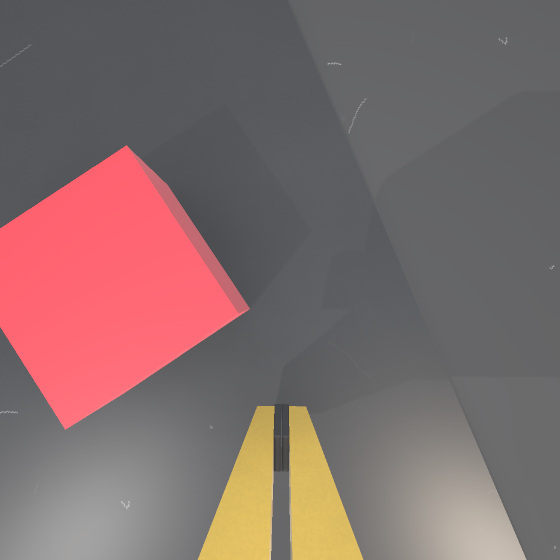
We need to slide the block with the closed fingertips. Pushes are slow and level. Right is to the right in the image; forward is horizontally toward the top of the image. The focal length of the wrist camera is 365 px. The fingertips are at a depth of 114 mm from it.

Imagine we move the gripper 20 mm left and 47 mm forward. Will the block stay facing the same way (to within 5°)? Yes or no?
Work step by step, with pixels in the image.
The push goes from (281, 419) to (218, 270).
In the image, it goes mostly up.
The center of mass is at (125, 286). Projected to the push's height, it's at (135, 287).
The push's line passes right of the center of mass.
Pushing up, right of the center of mass, turns it counterclockwise.
Answer: No

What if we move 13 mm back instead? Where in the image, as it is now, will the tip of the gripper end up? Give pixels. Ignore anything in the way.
(281, 462)

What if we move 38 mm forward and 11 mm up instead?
(281, 299)

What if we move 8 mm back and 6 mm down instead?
(281, 439)

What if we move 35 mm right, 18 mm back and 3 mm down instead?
(390, 473)

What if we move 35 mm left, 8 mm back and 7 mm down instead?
(174, 437)
